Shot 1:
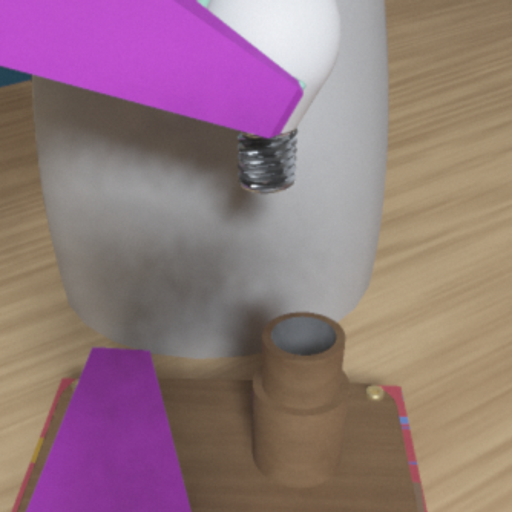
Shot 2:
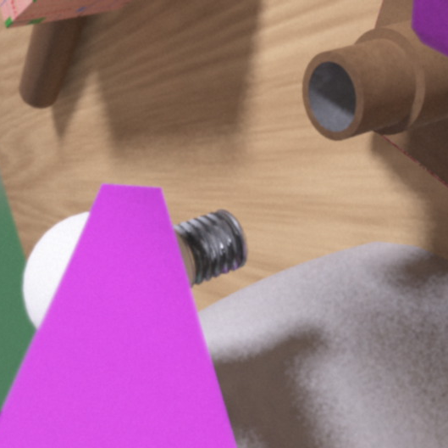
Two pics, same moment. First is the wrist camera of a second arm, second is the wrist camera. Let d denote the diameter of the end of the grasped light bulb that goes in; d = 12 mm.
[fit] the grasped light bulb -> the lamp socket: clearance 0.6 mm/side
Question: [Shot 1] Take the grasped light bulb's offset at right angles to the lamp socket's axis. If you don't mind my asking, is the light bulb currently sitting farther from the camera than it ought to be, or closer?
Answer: farther
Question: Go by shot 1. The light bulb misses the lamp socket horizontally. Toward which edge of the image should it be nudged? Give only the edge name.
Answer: right
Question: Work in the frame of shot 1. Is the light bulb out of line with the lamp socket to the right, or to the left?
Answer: left
